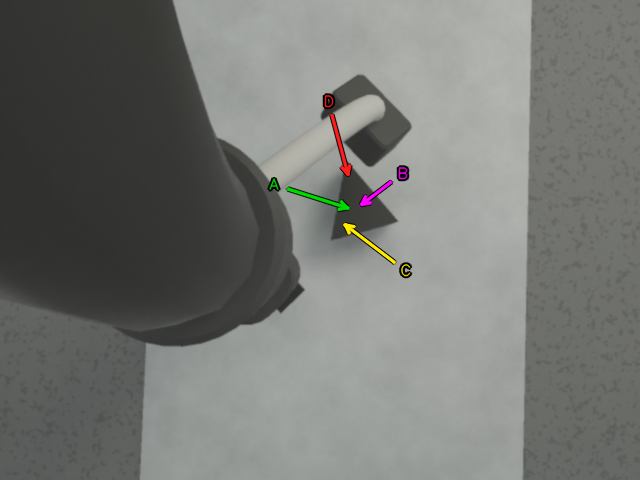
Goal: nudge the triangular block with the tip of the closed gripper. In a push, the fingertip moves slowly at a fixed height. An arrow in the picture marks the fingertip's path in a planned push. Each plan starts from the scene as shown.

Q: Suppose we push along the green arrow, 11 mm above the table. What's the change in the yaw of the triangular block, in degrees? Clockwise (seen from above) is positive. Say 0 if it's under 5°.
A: 0

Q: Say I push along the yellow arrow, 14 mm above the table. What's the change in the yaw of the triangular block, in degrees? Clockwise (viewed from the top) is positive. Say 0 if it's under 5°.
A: 27
